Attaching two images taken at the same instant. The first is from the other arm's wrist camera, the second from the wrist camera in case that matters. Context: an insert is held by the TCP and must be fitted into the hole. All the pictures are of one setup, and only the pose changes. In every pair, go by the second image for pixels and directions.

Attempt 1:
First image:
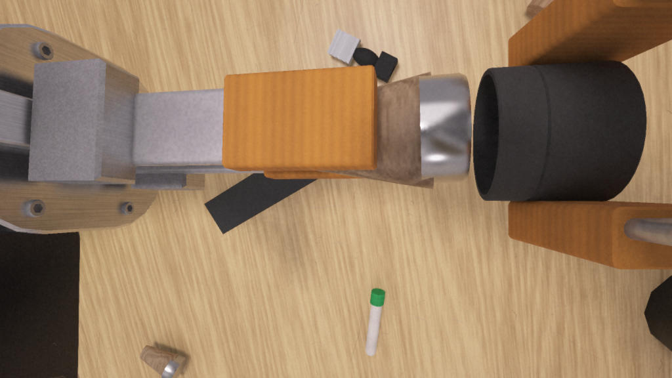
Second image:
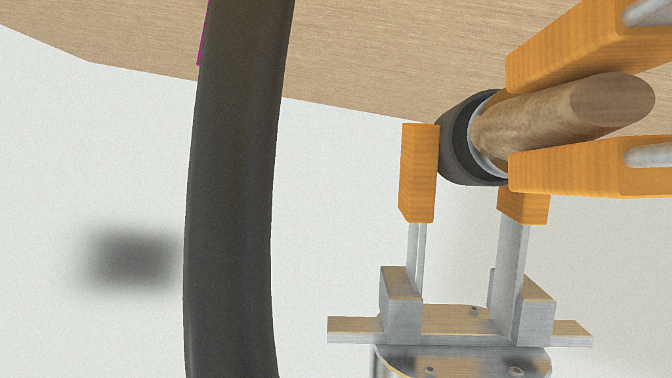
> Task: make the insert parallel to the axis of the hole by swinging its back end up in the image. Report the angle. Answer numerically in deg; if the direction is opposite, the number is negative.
-2

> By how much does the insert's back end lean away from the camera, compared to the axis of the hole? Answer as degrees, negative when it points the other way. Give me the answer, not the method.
-1

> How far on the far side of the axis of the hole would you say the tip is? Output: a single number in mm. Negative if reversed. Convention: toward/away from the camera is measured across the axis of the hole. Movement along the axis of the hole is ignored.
2.0

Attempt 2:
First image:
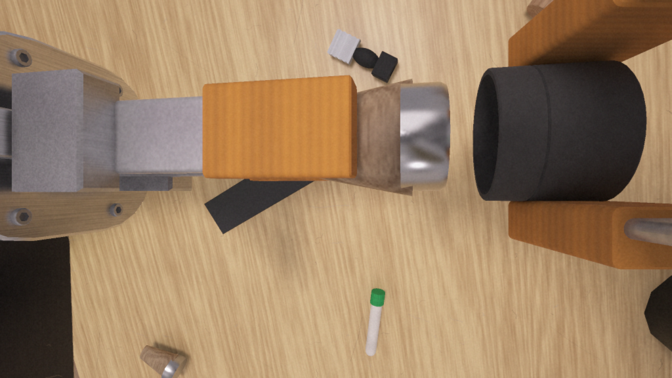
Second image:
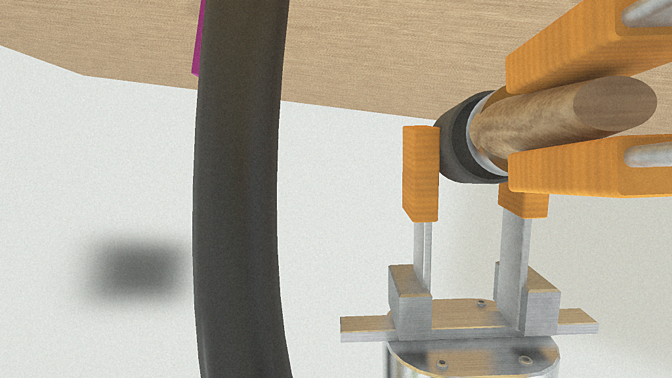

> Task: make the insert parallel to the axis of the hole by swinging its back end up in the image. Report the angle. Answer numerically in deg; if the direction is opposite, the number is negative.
0

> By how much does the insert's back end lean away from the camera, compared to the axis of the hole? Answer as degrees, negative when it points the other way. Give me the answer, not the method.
0

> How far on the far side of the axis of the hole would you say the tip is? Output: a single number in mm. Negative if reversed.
0.0
